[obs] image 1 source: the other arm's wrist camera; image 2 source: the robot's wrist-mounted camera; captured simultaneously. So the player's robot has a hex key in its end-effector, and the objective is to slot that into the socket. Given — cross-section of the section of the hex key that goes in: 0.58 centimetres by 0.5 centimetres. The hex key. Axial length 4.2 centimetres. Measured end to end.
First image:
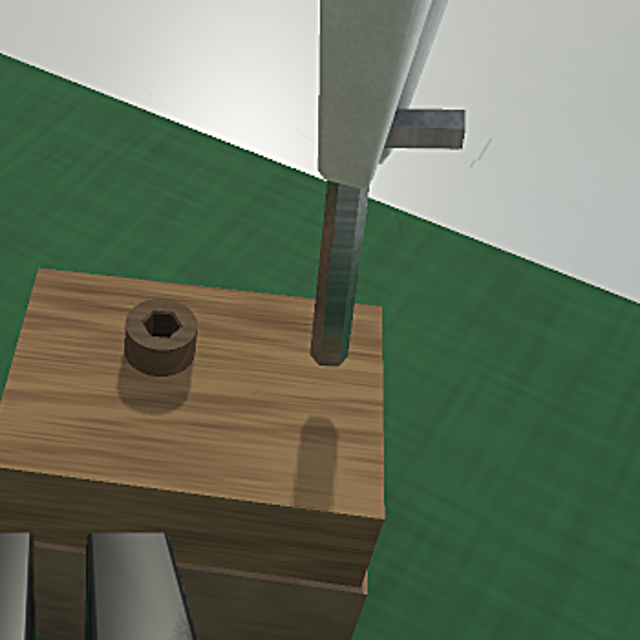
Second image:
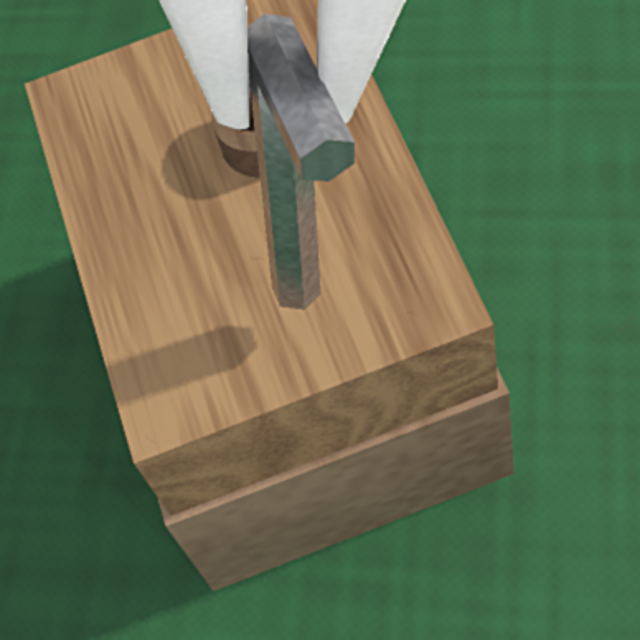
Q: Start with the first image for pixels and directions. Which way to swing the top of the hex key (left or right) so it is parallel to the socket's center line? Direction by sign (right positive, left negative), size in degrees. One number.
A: 5

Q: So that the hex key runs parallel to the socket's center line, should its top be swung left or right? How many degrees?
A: 5 deg right
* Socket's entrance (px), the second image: (256, 112)
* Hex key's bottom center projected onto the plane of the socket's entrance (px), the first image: (327, 360)
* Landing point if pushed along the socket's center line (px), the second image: (297, 294)
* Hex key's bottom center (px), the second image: (296, 292)
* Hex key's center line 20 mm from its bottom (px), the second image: (287, 185)
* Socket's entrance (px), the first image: (161, 323)

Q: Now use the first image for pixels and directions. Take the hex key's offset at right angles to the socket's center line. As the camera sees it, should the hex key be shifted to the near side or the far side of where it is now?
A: the far side

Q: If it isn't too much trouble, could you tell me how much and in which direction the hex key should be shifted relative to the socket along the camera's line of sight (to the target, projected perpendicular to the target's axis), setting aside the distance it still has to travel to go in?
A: 2.7 mm away from the camera

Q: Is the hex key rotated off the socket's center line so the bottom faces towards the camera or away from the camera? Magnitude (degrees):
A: 8 deg towards

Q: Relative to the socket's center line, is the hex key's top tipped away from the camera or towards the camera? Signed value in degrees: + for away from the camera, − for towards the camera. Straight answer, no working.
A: 8
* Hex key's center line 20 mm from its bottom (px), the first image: (340, 250)
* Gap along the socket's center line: 0.5 mm
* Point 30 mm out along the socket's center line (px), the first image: (172, 175)
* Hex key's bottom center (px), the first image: (328, 357)
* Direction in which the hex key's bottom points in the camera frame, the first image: [0.06, 0.77, 0.64]

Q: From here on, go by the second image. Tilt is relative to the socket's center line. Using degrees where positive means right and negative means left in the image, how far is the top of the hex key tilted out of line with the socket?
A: 8°

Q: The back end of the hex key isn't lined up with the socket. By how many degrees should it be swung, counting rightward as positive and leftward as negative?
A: -8°
